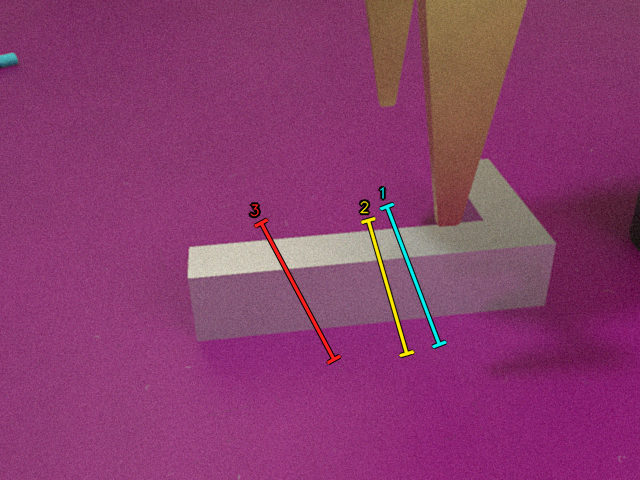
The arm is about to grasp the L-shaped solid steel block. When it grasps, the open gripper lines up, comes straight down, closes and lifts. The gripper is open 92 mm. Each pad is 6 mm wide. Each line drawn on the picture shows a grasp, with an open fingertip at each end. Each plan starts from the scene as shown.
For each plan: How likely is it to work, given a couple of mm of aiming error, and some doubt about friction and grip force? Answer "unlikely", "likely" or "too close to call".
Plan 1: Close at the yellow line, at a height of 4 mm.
likely
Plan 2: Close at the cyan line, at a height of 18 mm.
likely
